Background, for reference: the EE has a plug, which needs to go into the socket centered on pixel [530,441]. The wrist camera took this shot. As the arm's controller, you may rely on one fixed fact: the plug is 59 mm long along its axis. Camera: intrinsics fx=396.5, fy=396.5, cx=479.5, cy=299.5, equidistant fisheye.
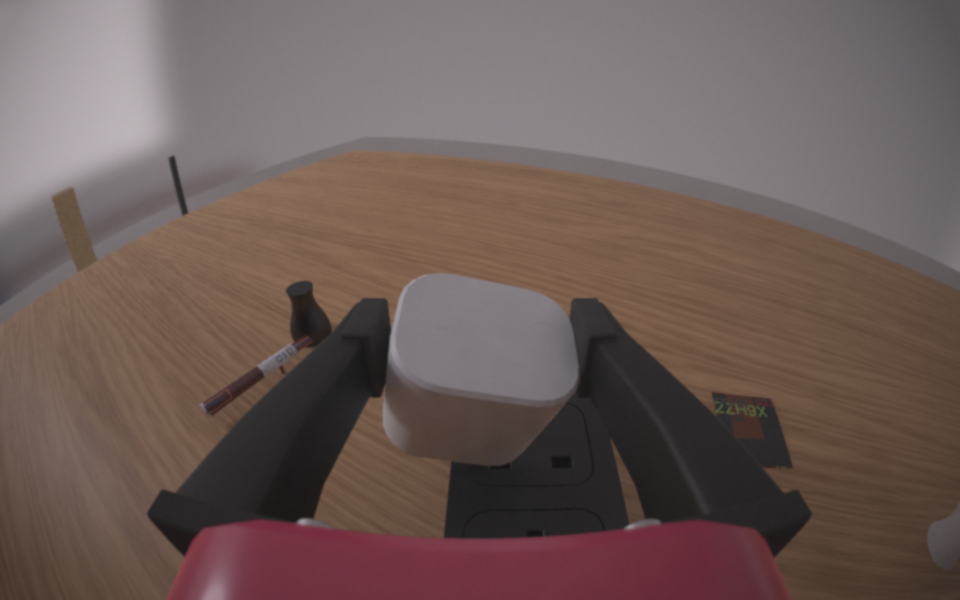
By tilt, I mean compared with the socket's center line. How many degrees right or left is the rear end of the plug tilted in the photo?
15° right.
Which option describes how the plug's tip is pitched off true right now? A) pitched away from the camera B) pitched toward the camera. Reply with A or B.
A
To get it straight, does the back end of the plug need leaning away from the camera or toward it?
Away from the camera
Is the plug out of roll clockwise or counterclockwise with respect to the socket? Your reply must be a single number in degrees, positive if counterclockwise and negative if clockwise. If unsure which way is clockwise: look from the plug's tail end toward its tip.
2
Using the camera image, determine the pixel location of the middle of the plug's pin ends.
[447, 432]
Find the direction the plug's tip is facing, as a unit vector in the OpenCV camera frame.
[-0.24, 0.67, 0.70]
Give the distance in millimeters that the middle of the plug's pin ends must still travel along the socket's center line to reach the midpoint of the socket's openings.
6.0 mm
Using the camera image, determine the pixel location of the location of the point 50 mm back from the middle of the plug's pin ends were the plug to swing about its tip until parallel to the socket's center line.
[437, 318]
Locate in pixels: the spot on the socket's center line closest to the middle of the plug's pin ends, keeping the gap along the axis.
[531, 431]
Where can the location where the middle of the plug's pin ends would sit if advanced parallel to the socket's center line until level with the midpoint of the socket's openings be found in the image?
[448, 441]
